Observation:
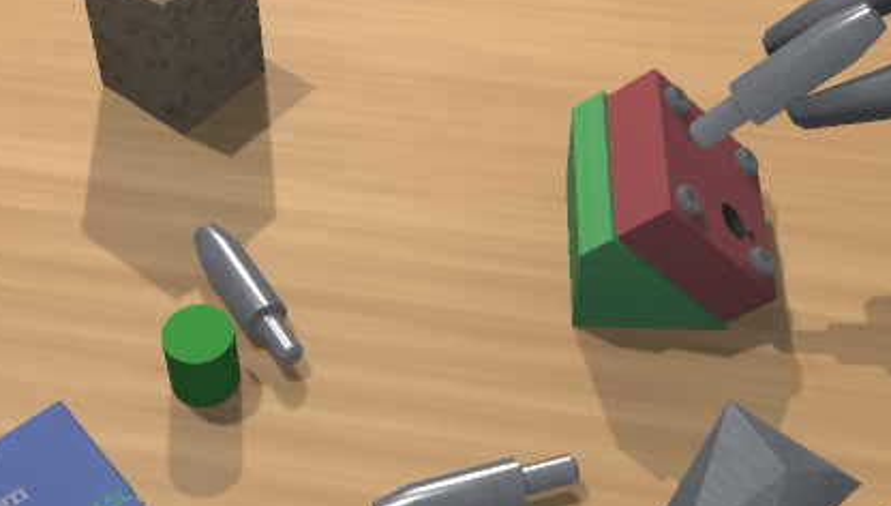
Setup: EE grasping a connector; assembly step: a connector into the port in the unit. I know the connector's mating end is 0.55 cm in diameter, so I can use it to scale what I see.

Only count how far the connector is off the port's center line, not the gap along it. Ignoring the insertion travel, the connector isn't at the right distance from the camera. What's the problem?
It's too close to the camera.
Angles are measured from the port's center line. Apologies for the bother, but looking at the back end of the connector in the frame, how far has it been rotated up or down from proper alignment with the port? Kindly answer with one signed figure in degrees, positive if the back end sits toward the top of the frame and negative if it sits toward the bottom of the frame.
+5°
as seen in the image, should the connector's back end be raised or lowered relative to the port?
it should be lowered.
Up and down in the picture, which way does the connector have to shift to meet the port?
Down
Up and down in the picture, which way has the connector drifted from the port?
Up
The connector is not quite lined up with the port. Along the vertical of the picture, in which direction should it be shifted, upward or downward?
Downward
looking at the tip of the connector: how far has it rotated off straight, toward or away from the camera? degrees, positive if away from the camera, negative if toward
-5°
